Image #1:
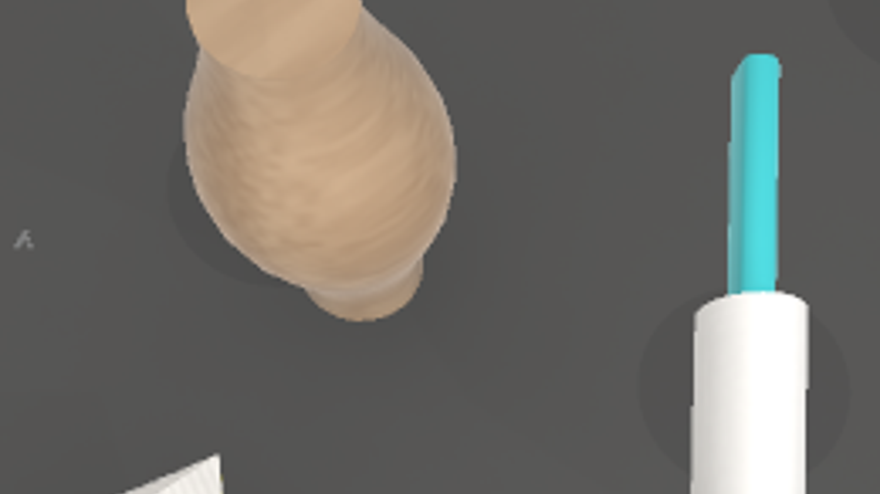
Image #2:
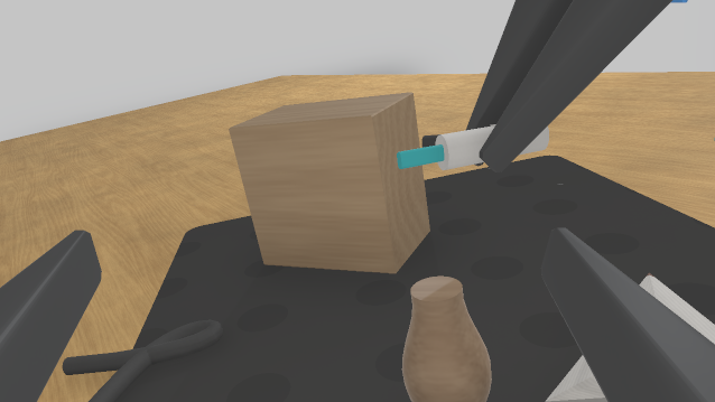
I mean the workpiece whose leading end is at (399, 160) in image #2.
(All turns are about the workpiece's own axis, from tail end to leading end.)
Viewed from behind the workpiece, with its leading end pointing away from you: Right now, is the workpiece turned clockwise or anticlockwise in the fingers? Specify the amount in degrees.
Clockwise, 14°
